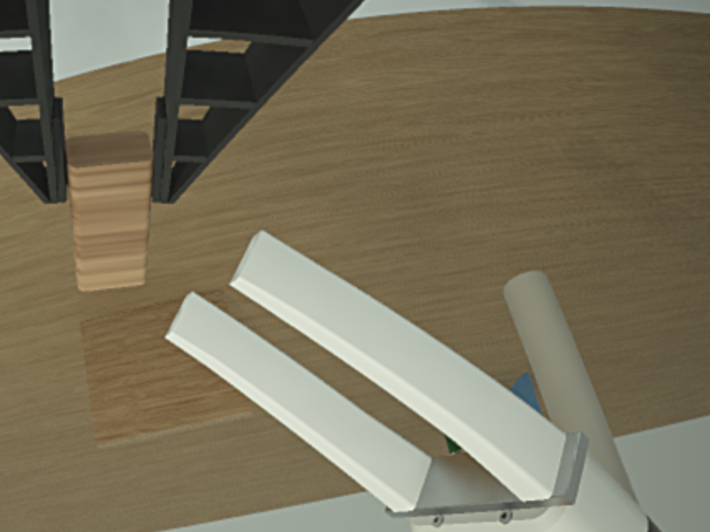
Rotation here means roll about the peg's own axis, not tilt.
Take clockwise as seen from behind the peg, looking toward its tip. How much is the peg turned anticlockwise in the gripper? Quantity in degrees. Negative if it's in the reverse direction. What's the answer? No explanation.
+8
